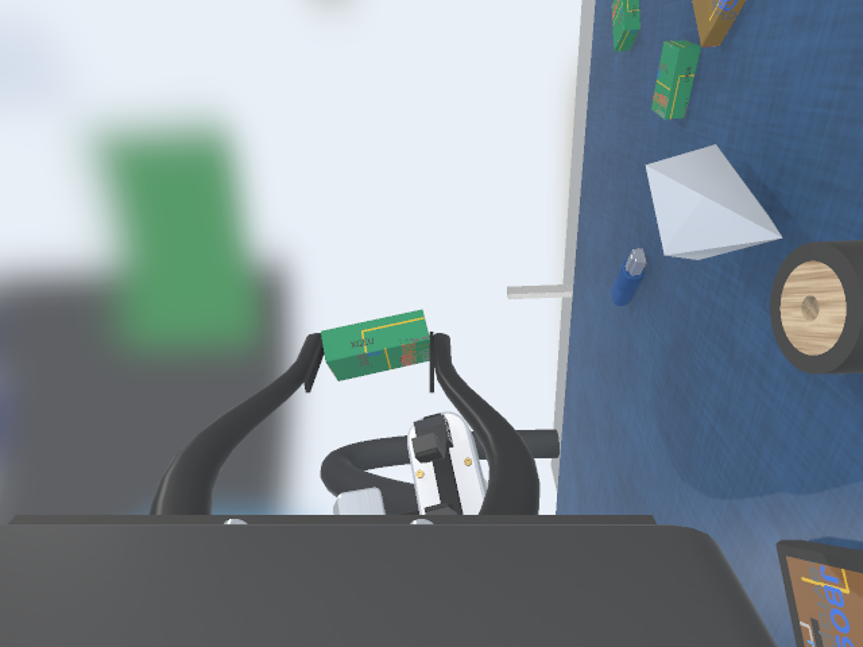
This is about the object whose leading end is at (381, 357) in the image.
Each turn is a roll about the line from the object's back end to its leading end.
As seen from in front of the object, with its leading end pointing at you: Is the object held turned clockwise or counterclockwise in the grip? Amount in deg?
13 degrees clockwise
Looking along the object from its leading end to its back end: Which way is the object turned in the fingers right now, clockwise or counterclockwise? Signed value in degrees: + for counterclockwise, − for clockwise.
-13
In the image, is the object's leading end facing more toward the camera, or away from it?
Away
